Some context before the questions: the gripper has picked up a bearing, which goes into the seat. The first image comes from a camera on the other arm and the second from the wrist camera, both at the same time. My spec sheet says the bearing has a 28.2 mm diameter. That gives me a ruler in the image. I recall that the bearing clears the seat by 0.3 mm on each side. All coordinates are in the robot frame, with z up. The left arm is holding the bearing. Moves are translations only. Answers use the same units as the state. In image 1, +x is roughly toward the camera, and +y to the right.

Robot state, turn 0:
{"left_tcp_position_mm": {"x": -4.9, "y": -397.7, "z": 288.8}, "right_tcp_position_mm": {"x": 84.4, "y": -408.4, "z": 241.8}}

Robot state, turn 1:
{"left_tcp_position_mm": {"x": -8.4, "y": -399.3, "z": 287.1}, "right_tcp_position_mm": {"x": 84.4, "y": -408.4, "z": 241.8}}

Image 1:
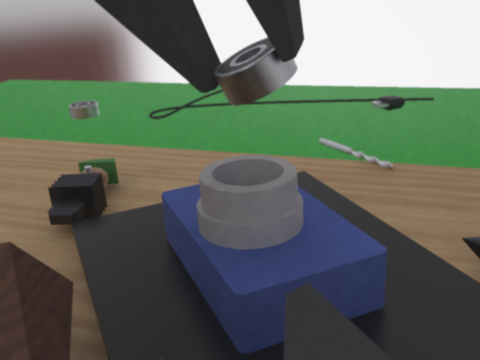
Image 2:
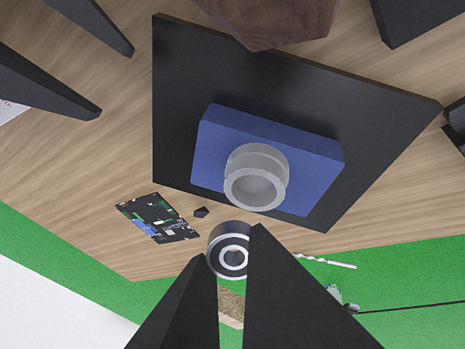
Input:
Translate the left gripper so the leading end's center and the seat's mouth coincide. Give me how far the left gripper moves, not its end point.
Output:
{"x": -2.4, "y": -7.4, "z": -35.0}
